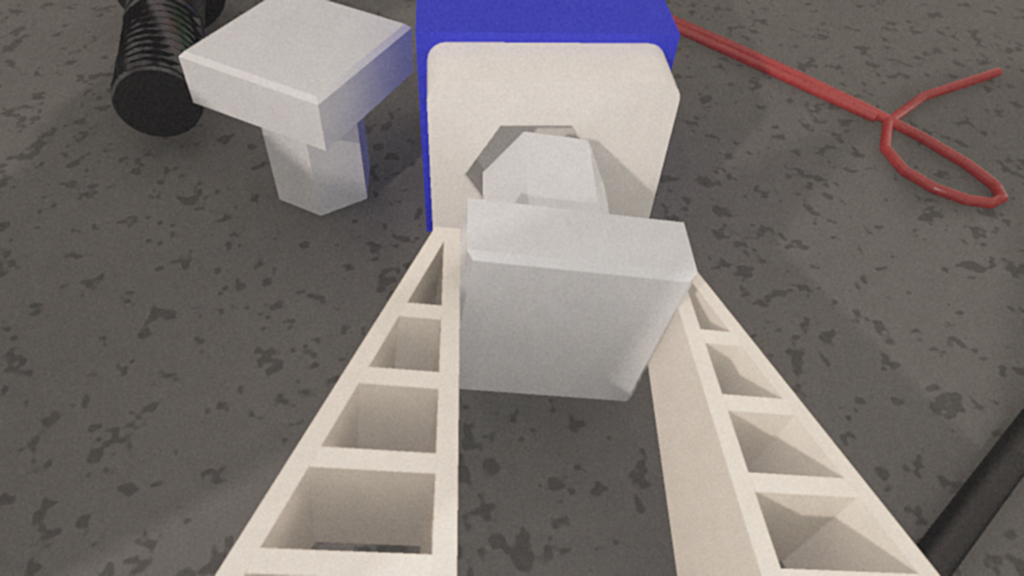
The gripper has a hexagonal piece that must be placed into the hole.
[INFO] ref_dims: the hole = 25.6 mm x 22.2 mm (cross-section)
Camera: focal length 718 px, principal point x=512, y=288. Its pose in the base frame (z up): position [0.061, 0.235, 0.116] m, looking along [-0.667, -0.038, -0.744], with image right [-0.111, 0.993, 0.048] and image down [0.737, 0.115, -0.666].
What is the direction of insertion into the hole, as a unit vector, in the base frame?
[-0.98, -0.18, 0.00]

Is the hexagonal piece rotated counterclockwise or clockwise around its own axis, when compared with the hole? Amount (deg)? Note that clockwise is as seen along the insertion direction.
7° clockwise

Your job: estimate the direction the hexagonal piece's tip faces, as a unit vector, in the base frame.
[-0.99, -0.14, 0.00]

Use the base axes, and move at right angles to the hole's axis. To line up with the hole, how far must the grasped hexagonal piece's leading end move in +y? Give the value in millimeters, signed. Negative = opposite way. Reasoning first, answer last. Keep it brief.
Move right ≈ -2.2 mm, along [-0.18, 0.96, 0.19]
Move away from the camera ≈ 0.8 mm, along [-0.04, 0.19, -0.98]
y: -2.2 × 0.96 + 0.8 × 0.19 = -2.0 mm
=> -2.0

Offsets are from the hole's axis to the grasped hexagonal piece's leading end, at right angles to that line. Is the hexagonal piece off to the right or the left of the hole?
It's off to the right.

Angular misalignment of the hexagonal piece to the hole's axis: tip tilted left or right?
Right

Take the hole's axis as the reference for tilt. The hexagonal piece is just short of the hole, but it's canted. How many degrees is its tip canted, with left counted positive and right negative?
-3°

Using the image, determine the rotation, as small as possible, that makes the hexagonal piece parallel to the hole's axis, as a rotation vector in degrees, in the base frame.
[0, 0, 3]

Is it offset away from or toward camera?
Toward

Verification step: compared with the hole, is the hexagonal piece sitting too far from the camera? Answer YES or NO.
NO

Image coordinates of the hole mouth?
x=532, y=175

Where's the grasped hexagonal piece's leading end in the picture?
x=544, y=176

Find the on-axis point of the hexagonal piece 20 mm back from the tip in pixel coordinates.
x=551, y=251

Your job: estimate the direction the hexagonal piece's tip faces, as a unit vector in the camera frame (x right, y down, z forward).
[-0.03, -0.75, 0.67]

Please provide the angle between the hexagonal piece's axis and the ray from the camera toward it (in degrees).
40

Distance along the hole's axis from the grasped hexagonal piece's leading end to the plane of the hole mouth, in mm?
1.9 mm

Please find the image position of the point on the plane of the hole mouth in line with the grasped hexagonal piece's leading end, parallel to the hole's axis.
x=543, y=169

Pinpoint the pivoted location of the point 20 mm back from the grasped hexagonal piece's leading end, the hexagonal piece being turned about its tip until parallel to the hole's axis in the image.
x=556, y=251
